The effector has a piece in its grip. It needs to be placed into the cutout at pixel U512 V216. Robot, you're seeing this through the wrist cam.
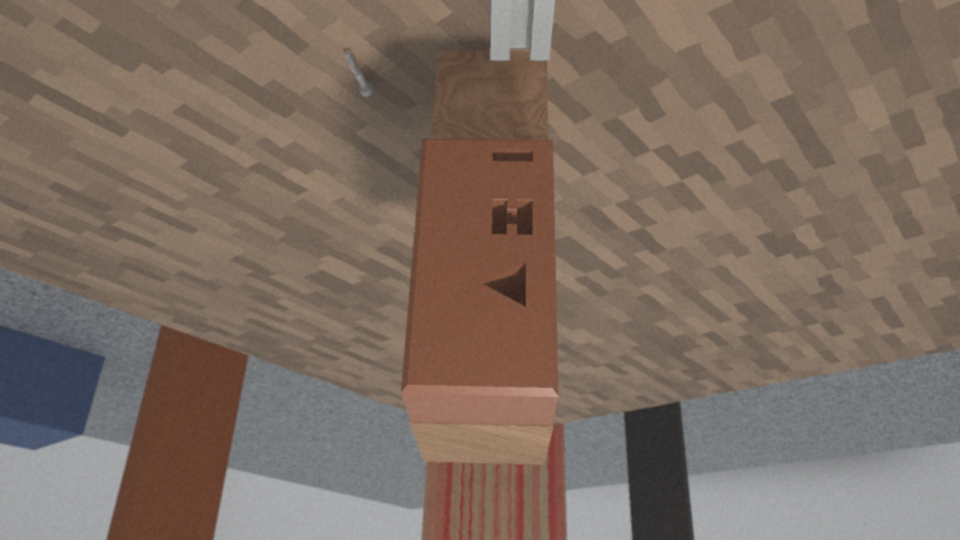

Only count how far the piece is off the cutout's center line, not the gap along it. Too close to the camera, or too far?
Too close.
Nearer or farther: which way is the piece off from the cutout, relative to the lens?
Nearer
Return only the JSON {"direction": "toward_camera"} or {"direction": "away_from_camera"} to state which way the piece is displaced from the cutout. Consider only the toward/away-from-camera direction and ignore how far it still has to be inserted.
{"direction": "toward_camera"}
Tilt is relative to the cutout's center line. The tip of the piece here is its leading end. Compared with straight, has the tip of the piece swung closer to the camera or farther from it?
closer
